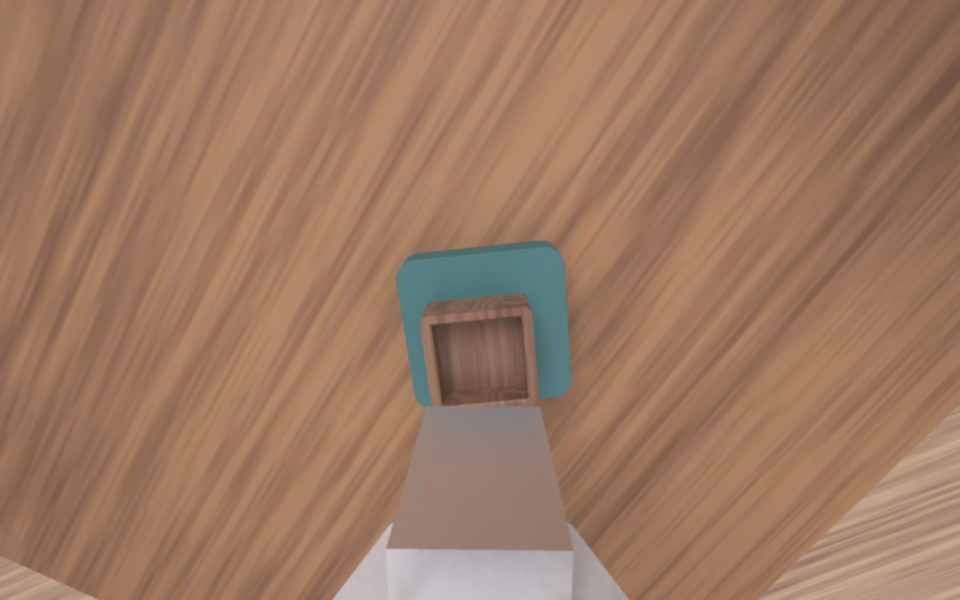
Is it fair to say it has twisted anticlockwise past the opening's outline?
No

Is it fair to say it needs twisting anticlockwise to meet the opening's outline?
Yes

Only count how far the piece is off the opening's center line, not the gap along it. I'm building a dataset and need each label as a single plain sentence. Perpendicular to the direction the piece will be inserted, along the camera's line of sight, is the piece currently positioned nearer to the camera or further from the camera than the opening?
It is positioned further from the camera.

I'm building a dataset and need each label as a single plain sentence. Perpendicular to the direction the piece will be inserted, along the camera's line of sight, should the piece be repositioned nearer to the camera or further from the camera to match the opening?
It should be repositioned nearer to the camera.

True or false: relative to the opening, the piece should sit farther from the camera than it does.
False

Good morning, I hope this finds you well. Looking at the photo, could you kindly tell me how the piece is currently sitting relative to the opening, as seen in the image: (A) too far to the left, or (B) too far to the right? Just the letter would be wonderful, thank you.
B

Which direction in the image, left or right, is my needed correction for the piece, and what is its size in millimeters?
Left, 1 mm

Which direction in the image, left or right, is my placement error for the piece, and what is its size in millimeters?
Right, 1 mm

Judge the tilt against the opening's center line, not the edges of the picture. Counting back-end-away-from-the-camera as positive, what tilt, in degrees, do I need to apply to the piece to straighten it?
4 degrees
